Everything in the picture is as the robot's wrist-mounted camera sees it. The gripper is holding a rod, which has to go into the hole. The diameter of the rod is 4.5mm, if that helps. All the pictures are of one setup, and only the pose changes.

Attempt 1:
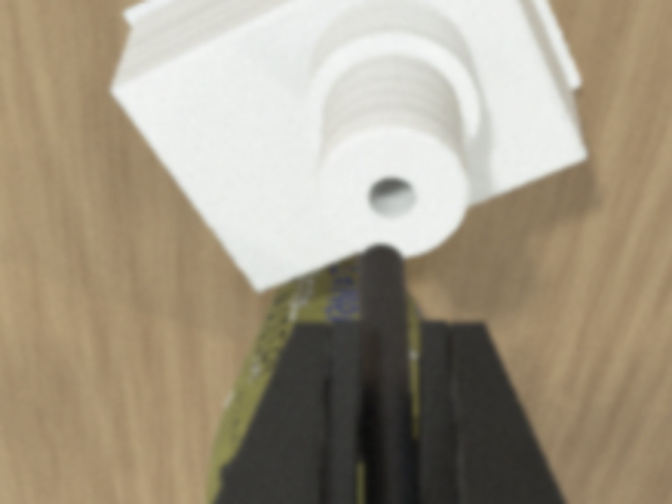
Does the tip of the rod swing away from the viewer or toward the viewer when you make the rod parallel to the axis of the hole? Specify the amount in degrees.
1° away
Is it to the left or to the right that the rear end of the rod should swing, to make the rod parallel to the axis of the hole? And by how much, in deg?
2° left
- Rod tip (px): [380, 259]
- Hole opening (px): [392, 198]
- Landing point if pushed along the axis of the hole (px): [381, 184]

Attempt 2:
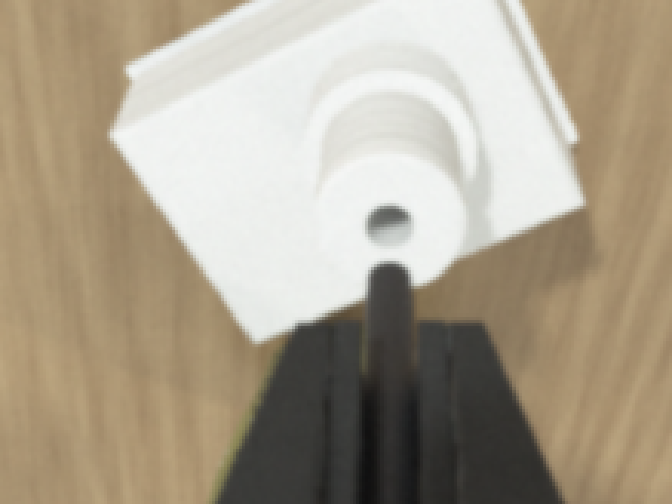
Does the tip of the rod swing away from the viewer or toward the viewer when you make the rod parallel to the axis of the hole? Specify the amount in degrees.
0°
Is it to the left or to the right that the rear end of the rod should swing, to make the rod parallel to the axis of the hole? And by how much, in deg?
0°
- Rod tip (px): [389, 279]
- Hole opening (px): [389, 226]
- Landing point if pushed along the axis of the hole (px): [389, 226]

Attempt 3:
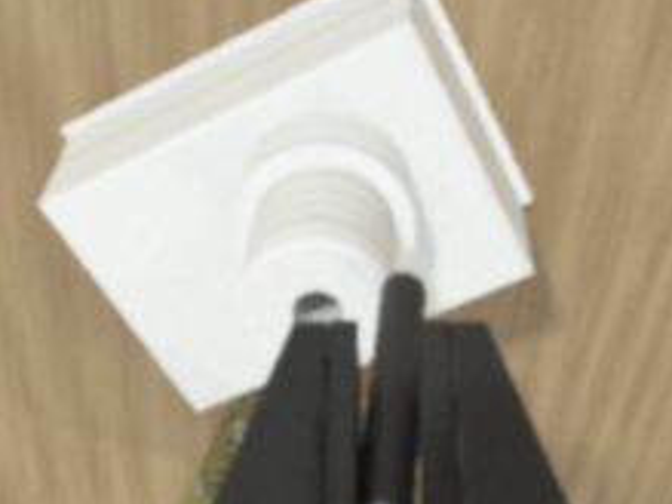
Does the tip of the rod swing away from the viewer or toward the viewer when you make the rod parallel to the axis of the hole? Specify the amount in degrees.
4° toward
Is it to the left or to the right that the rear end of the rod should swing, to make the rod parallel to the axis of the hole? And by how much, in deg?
3° right
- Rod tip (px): [403, 291]
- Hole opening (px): [317, 313]
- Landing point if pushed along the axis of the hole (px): [403, 289]

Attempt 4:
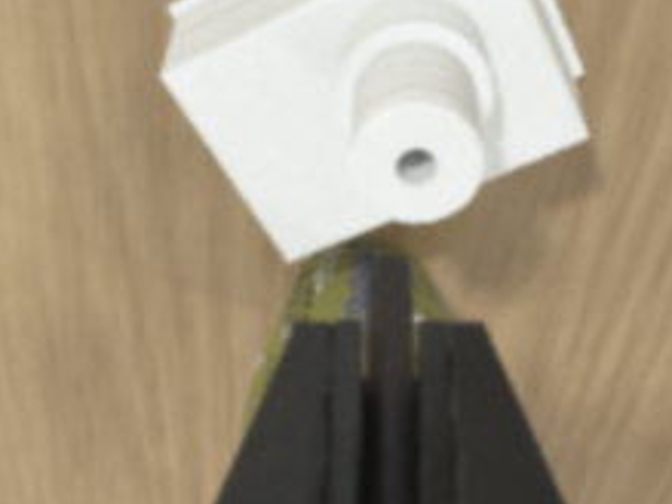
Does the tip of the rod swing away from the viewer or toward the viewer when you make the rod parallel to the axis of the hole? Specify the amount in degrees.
3° toward
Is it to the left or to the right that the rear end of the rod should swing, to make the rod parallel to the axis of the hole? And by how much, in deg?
0°
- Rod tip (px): [389, 271]
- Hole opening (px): [416, 167]
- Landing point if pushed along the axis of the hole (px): [389, 118]

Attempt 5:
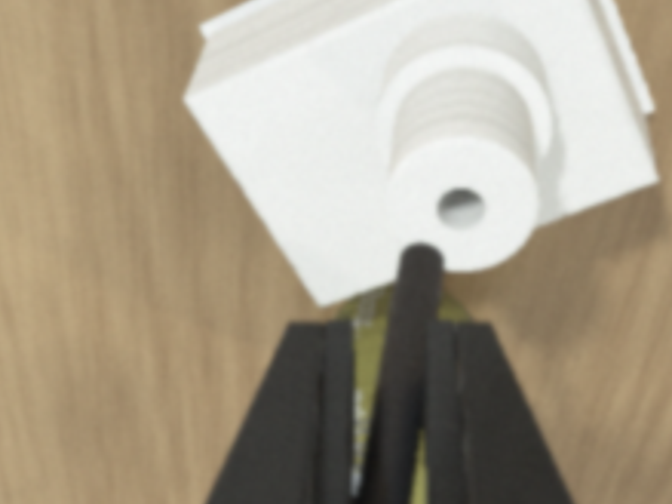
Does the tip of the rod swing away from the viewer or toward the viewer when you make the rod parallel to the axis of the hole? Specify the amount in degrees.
4° away
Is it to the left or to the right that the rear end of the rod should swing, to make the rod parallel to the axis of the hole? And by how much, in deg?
3° right
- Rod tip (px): [422, 258]
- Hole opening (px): [461, 209]
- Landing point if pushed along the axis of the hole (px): [426, 194]

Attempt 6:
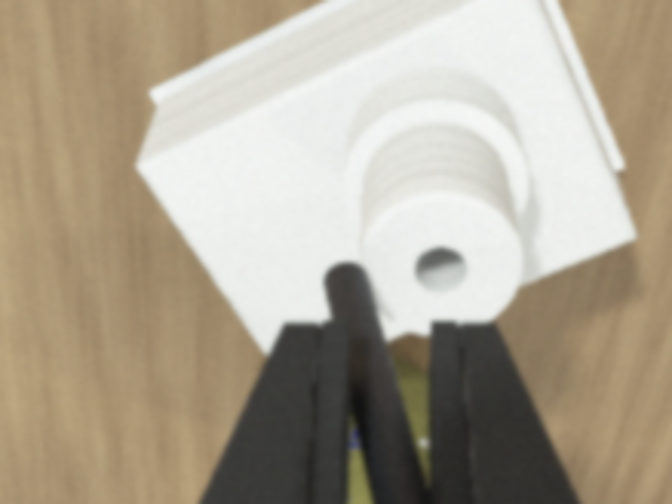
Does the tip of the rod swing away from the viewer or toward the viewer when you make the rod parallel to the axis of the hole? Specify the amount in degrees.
1° away
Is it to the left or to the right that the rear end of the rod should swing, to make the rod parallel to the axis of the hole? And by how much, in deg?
9° left
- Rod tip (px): [345, 278]
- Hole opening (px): [440, 270]
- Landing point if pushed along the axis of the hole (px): [345, 275]

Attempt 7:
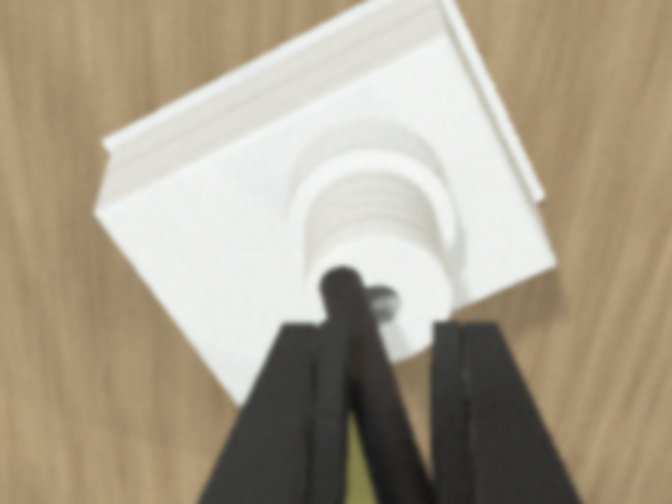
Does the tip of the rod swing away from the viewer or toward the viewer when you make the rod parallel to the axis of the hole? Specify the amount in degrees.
0°
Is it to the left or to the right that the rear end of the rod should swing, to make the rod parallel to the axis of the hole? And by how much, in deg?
7° left
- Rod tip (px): [340, 283]
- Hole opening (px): [378, 304]
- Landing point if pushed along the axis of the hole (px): [338, 235]

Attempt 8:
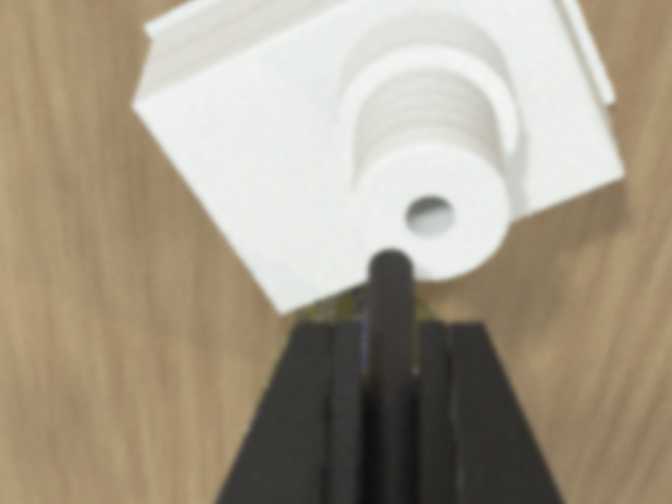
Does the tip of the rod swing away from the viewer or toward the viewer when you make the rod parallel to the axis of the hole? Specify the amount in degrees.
0°
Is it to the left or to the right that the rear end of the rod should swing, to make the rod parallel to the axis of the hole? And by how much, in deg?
0°
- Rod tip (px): [390, 264]
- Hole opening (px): [430, 217]
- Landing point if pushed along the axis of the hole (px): [390, 224]
